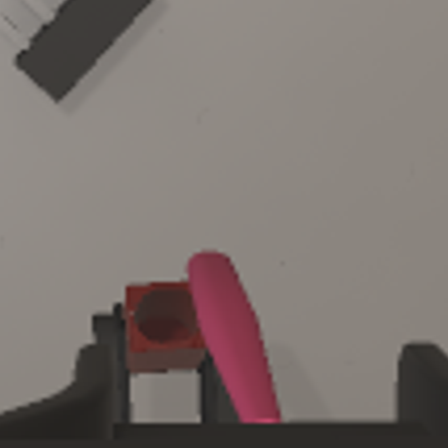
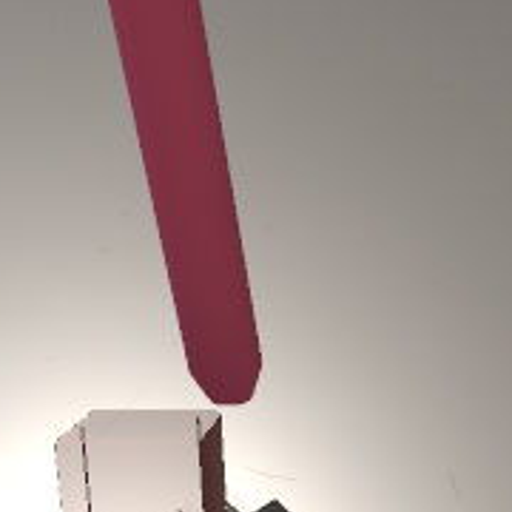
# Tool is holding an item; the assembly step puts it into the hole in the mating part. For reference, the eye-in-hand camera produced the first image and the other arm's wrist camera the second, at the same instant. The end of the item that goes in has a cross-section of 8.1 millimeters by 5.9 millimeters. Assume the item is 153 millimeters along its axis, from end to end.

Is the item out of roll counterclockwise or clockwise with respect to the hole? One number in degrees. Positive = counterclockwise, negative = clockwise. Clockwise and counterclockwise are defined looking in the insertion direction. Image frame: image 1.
-4
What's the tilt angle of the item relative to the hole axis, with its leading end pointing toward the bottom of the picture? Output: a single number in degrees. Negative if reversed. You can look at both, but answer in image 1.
-19
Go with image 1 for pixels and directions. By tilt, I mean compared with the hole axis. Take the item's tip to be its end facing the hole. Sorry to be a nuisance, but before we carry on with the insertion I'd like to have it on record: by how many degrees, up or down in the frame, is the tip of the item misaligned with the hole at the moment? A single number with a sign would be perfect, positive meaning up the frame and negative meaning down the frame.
+19°
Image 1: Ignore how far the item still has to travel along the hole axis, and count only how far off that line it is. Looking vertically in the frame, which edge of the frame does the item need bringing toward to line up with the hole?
The bottom edge
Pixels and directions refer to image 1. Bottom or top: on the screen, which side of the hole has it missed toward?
top
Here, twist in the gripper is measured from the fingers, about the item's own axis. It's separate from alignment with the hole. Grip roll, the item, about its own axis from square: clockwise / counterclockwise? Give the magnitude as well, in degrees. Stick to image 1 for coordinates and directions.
0°
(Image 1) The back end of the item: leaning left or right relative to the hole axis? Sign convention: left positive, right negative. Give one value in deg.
1
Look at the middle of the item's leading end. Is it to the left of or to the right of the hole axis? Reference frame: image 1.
right
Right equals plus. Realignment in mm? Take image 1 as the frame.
-7.1 mm
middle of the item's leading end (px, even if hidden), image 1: (208, 265)
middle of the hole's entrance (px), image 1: (168, 315)
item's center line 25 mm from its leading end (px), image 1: (216, 287)
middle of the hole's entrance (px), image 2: (141, 424)
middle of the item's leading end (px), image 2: (231, 396)
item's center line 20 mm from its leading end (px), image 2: (199, 233)
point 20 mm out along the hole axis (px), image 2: (125, 232)
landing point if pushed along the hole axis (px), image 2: (232, 403)
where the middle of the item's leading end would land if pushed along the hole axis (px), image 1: (208, 265)
